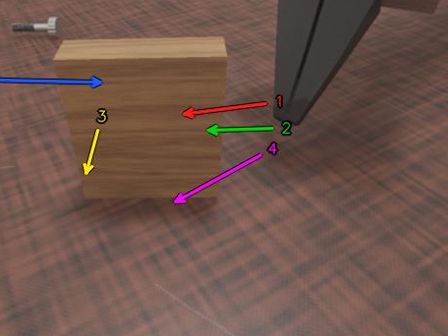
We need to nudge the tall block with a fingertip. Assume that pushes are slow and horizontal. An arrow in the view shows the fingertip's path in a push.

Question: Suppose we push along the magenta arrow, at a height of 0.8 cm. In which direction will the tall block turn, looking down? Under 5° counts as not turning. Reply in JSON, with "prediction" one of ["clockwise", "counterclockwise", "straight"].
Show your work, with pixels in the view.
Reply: The push goes from (260, 155) to (175, 201).
In the view, it goes mostly left.
The center of mass is at (147, 125). Projected to the push's height, it's at (151, 173).
The push's line passes below the center of mass.
Pushing left, below the center of mass, turns it clockwise.
Answer: {"prediction": "clockwise"}
